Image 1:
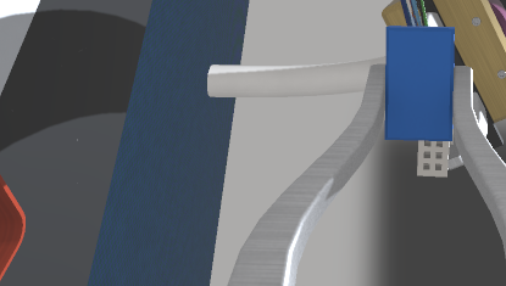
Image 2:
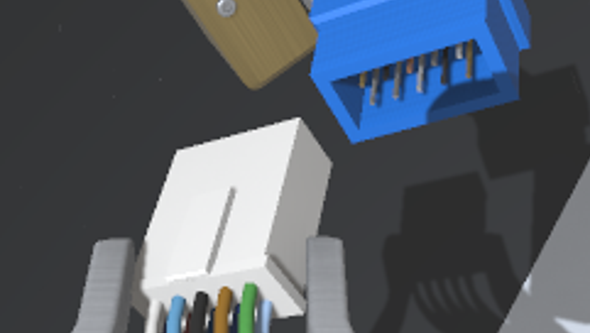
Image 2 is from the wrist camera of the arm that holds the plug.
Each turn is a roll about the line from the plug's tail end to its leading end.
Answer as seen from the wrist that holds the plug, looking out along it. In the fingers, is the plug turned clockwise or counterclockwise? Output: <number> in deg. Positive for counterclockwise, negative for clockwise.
29.0

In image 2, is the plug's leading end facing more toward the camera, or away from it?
away

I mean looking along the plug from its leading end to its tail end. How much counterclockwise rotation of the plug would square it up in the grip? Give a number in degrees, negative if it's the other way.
29.0

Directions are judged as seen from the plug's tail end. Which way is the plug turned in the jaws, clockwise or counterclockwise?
counterclockwise

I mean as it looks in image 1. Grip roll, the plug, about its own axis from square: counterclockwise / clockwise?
clockwise
